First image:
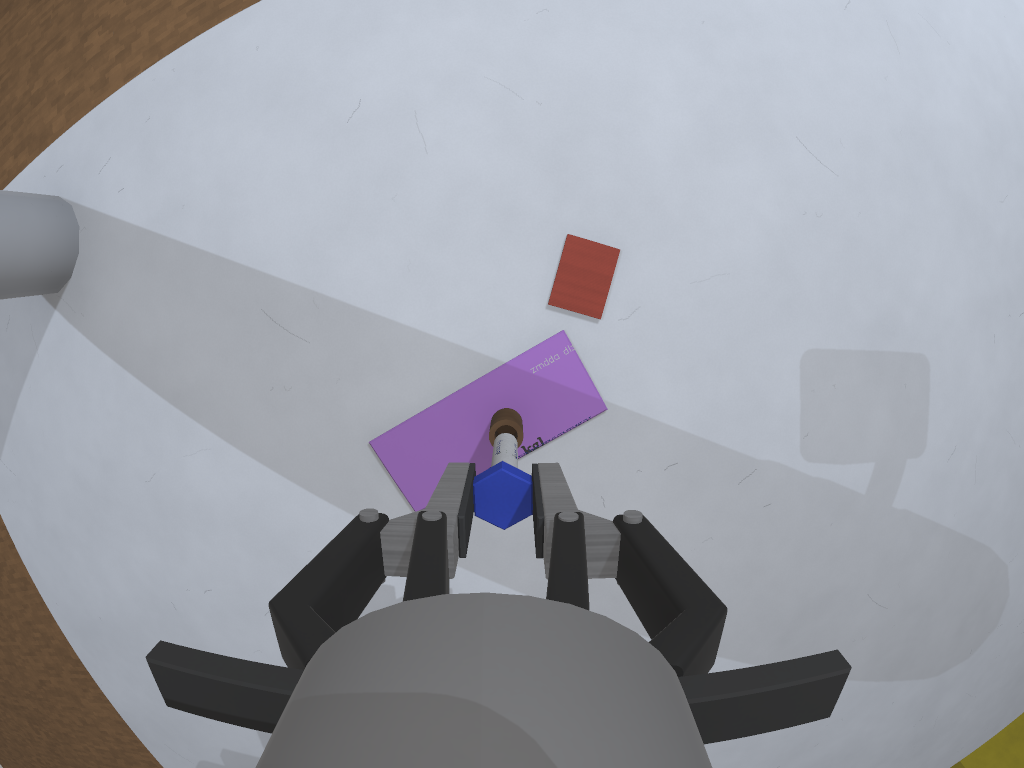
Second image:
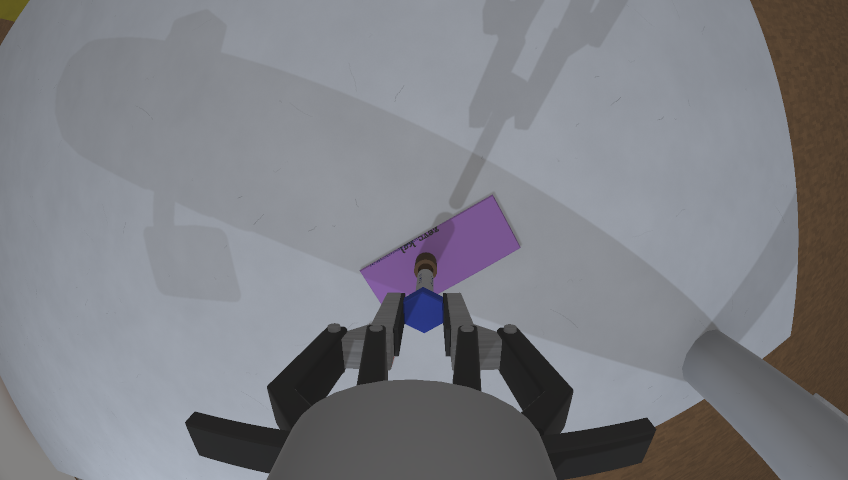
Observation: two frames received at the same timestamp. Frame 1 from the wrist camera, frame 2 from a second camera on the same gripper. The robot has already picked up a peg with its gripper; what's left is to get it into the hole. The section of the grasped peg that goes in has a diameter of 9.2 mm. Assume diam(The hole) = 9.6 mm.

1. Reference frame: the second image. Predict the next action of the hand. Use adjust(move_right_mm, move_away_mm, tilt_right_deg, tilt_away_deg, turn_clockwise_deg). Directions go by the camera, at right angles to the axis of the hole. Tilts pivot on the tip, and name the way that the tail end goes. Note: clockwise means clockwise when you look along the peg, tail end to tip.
adjust(0.0, -0.1, 0, 0, 0)
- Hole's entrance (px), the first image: (506,436)
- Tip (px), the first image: (505,444)
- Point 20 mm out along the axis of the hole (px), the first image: (505,451)
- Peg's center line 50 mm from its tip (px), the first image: (503,495)
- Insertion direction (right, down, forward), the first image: [0.02, -0.19, 0.98]
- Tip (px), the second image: (425,276)
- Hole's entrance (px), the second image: (425,270)
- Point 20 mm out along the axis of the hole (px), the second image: (425,280)
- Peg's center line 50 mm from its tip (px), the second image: (423,309)
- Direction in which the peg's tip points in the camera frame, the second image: [0.02, -0.20, 0.98]
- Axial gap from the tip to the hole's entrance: 11 mm
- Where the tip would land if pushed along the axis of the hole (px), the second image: (425,271)
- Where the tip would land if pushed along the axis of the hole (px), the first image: (506,436)
